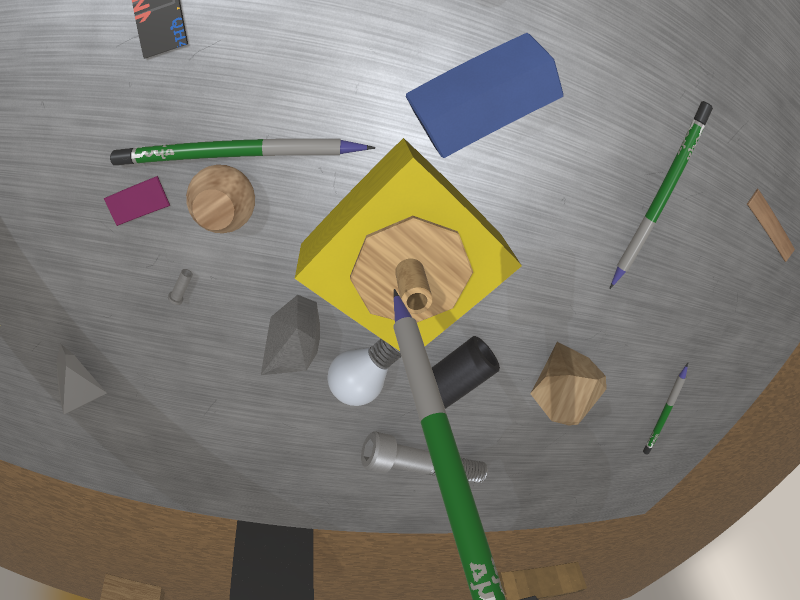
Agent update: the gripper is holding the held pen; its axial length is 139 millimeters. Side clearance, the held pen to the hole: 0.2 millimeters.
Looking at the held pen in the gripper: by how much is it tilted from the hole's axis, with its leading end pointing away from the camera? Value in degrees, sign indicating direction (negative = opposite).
-15
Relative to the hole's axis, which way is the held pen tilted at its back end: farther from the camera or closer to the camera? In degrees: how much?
farther, 15°
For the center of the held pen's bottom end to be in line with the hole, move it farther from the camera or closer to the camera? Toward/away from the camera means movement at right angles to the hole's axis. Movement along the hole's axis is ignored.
farther
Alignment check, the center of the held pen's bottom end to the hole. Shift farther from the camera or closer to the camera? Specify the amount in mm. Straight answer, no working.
farther, 15.8 mm
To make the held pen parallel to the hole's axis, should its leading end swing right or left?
right
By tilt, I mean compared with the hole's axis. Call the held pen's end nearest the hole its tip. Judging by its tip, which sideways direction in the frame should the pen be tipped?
Right
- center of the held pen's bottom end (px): (394, 289)
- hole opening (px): (417, 301)
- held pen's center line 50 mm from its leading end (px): (429, 405)
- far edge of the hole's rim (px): (418, 309)
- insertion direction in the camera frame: [-0.11, -0.57, 0.81]
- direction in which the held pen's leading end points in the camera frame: [-0.23, -0.74, 0.63]
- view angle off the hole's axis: 36°
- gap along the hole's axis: 11.2 mm
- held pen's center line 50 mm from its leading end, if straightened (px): (410, 385)
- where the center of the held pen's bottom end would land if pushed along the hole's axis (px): (391, 274)
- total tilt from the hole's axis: 16°
